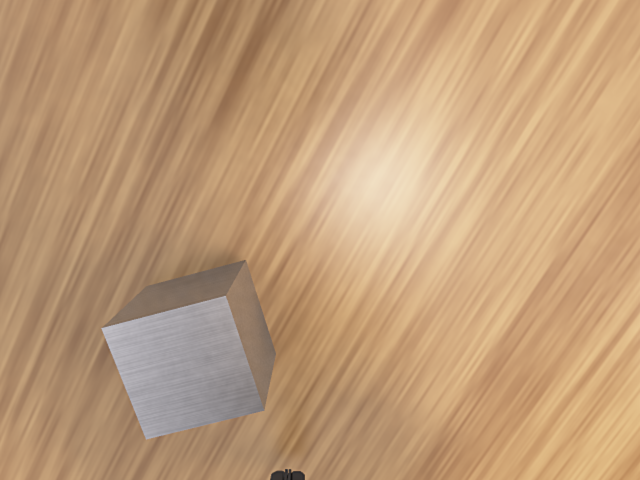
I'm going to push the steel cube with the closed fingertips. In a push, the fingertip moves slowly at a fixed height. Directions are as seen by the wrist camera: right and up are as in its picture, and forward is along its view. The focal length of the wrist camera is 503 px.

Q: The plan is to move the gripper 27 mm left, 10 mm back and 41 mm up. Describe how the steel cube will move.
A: It slides, and turns clockwise by about 25° (seen from above).

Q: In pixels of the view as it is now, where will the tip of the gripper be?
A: (188, 345)

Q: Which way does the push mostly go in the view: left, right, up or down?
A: up

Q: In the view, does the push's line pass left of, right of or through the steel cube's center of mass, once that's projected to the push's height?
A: Left of it
